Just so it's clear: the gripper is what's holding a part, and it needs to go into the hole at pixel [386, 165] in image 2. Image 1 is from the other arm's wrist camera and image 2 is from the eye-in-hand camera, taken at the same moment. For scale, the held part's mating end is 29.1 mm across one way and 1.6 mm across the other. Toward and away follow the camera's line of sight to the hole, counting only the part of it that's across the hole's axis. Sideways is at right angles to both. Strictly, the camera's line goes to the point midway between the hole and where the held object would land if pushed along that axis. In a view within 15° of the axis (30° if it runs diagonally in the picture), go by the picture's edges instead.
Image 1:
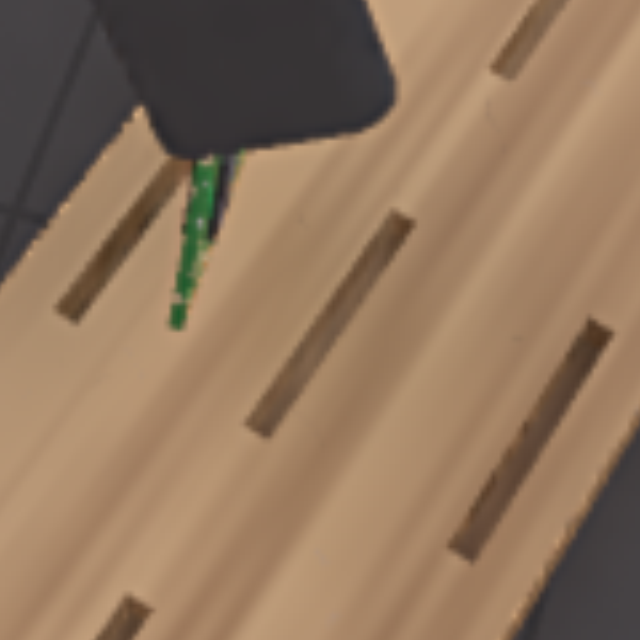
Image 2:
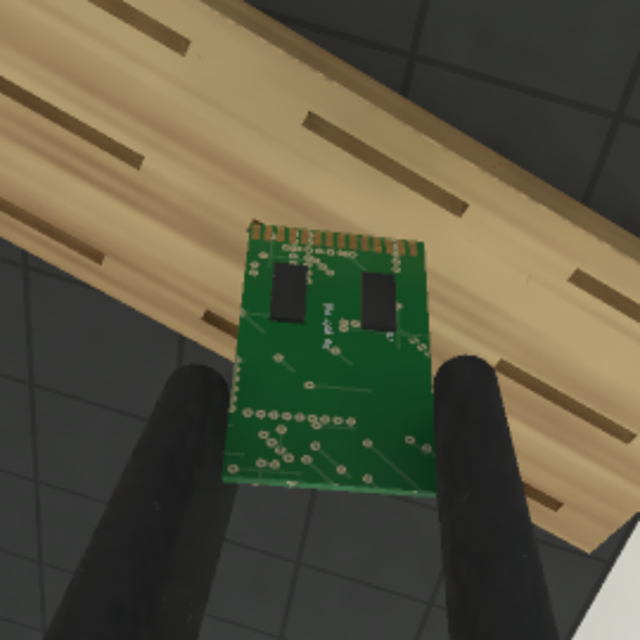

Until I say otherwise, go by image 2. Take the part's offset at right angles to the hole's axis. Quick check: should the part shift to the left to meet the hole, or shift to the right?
It should shift to the right.

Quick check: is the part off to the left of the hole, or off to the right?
It's off to the left.

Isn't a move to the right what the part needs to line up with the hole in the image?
Yes

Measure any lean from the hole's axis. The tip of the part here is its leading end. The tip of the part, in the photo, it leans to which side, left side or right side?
left

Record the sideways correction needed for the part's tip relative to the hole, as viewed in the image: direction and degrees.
Right, 16°

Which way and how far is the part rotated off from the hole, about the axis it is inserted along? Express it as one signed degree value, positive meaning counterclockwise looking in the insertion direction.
+18°

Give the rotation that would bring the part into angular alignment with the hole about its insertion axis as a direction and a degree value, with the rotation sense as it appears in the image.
clockwise 18 deg

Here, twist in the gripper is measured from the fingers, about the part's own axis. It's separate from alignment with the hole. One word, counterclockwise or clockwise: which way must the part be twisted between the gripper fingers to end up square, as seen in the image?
counterclockwise

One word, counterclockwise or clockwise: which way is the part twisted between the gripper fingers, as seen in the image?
clockwise

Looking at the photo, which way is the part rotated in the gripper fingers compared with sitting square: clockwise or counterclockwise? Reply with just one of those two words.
clockwise

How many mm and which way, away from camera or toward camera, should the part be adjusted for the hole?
10.6 mm toward the camera.

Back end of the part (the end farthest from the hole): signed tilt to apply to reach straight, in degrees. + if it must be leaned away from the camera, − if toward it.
-2°

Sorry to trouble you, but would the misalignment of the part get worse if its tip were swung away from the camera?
No

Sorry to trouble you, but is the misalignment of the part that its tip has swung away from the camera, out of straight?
No
